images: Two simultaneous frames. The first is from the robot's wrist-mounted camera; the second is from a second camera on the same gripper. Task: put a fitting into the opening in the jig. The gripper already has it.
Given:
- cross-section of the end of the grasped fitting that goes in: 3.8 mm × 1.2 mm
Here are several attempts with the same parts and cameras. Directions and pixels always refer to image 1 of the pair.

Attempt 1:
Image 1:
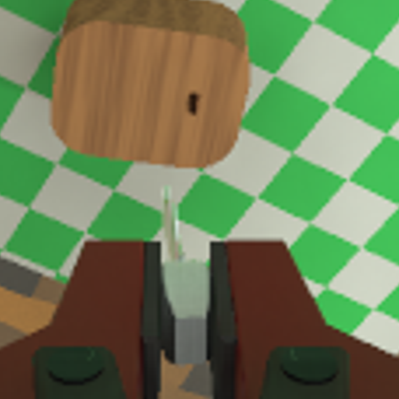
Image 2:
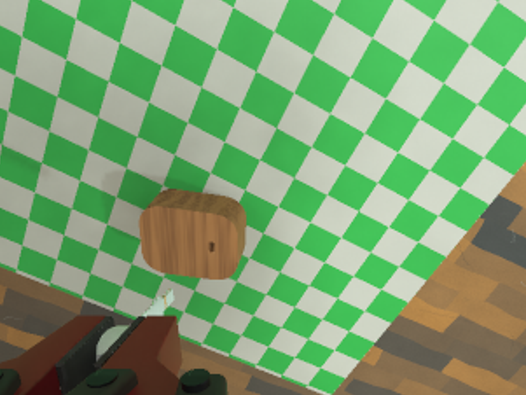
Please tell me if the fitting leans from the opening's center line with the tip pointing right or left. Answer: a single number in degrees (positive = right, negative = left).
-4
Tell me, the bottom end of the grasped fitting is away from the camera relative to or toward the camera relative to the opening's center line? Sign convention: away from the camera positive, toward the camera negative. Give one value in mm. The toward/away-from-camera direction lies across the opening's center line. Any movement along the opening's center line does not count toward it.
-0.9
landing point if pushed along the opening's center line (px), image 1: [168, 99]

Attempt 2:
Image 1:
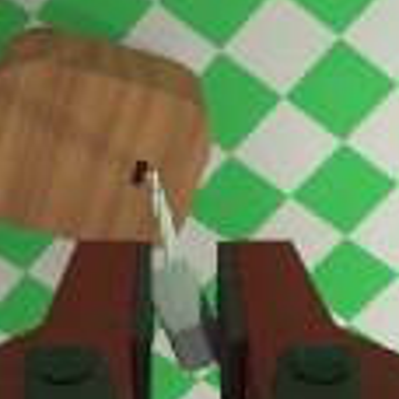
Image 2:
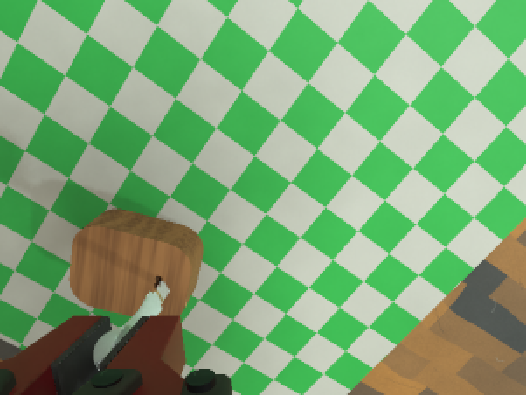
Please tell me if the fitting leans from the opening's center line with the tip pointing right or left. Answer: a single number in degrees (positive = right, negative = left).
-4
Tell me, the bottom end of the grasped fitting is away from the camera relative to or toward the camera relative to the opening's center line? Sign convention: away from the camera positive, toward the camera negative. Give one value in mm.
1.1
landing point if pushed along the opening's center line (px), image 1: [155, 179]
